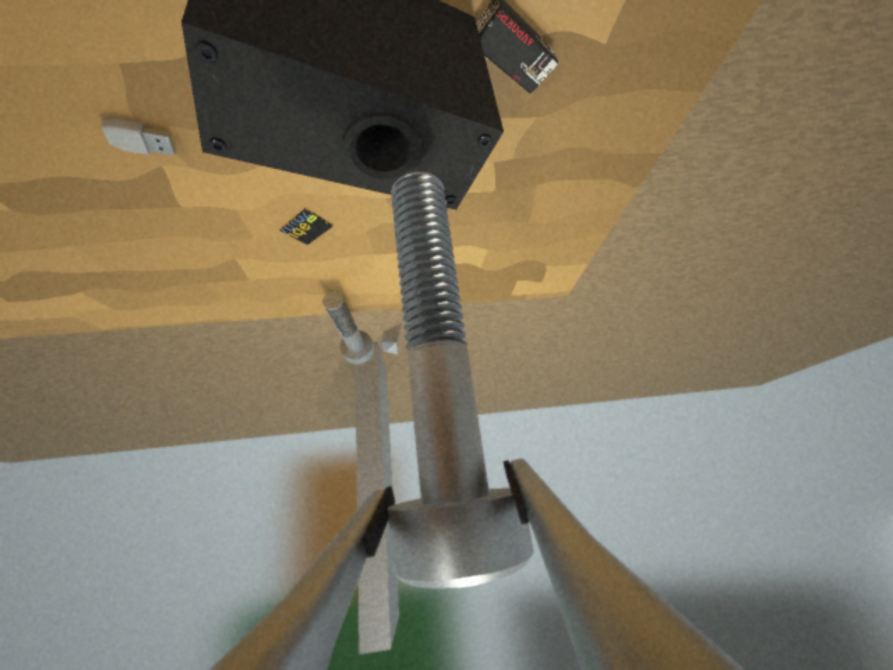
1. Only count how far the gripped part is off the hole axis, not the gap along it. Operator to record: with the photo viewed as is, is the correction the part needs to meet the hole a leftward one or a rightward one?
Leftward
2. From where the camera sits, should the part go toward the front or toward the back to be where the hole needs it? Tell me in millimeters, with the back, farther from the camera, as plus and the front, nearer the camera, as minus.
-3 mm
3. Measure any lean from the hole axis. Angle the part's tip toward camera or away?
away
